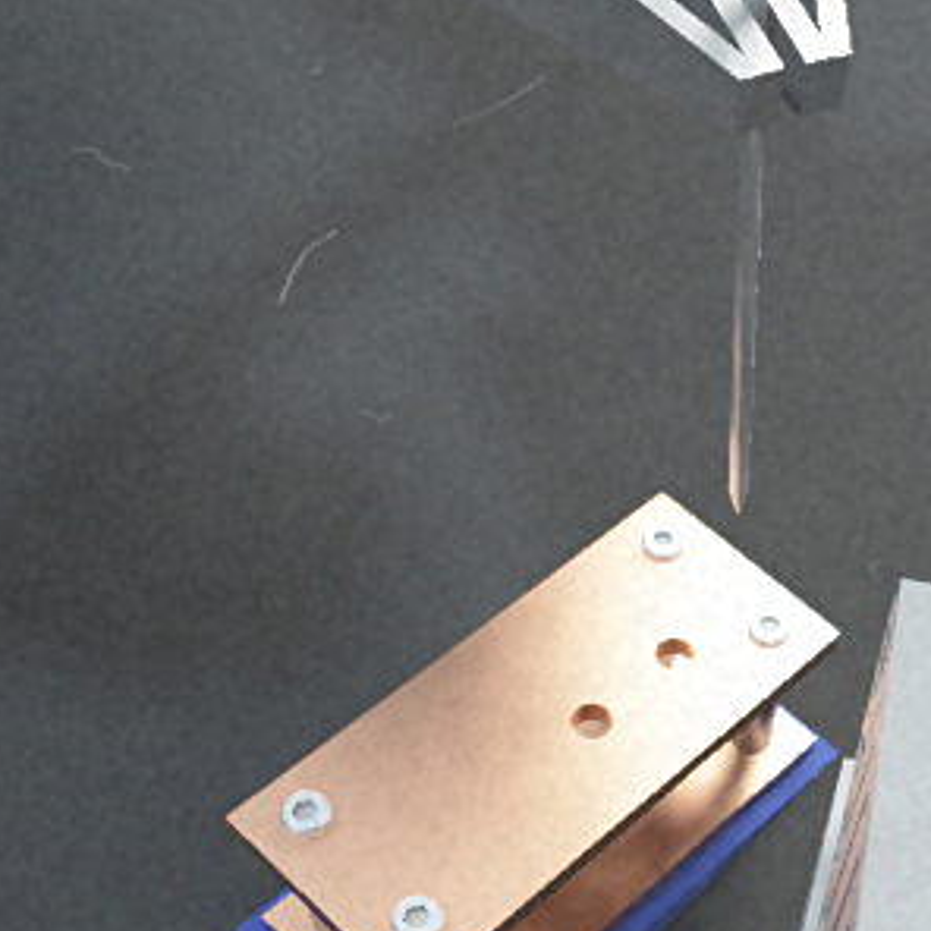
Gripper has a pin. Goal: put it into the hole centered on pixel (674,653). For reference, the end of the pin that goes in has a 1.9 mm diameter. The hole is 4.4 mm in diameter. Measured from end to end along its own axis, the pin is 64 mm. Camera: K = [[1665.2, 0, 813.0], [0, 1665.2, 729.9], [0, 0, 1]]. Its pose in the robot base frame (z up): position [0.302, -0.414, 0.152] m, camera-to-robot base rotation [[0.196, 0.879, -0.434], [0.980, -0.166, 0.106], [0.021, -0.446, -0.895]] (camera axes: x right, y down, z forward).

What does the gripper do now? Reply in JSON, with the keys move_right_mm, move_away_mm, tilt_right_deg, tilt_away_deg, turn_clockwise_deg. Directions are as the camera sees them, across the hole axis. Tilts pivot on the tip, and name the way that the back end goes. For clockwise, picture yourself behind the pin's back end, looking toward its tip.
{"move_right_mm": -4.9, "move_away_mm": 0.2, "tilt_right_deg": 3, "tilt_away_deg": -10, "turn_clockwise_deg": 0}
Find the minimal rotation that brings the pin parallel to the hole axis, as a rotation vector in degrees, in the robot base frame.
[-1, 10, -1]
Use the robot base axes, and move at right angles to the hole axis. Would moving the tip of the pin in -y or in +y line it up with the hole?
-y
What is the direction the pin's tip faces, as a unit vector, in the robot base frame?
[0.26, -0.09, -0.96]
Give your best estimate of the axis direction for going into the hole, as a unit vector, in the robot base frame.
[0.08, -0.11, -0.99]
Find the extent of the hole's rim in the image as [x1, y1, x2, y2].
[654, 637, 695, 670]
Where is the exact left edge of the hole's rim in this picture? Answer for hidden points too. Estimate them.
(654, 651)
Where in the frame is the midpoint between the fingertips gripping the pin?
(792, 93)
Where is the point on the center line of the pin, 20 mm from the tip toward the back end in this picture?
(744, 334)
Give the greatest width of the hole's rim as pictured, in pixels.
41
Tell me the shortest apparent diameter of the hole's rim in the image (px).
33
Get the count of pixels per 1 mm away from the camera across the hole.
7.6
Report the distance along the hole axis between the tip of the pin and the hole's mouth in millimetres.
25 mm
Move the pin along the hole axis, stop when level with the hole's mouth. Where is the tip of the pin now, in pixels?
(720, 660)
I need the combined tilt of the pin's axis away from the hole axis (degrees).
10.2
